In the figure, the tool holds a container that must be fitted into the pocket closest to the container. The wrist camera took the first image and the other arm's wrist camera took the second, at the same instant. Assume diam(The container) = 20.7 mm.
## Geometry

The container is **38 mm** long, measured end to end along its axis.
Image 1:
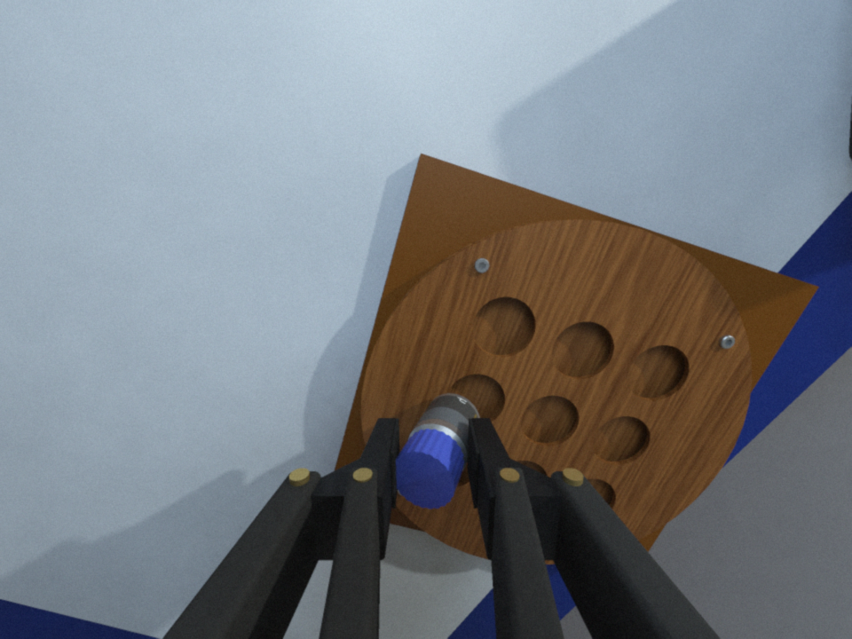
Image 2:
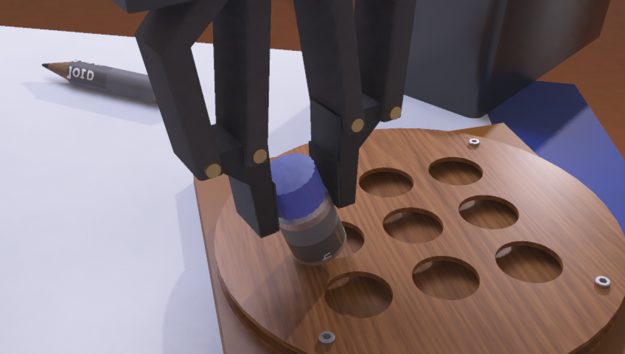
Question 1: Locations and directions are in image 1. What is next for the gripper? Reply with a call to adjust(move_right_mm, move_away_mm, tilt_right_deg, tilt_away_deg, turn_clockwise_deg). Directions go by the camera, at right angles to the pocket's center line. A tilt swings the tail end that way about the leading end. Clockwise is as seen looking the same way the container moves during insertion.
adjust(9.2, -2.7, 18, 4, 0)
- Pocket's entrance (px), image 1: (475, 401)
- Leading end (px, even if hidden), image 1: (454, 415)
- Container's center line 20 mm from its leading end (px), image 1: (439, 445)
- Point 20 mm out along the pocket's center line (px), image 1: (483, 430)
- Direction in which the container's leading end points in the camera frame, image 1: [0.32, -0.27, 0.91]
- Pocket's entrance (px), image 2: (333, 238)
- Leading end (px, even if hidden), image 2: (320, 246)
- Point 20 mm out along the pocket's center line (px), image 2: (333, 194)
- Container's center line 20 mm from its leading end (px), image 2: (303, 209)
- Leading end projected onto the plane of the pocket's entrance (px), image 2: (320, 252)
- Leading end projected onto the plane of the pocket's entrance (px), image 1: (454, 411)
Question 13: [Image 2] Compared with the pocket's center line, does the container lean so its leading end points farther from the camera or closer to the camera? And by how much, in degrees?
10° farther
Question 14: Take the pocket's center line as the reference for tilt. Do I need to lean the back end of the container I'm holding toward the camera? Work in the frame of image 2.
No.
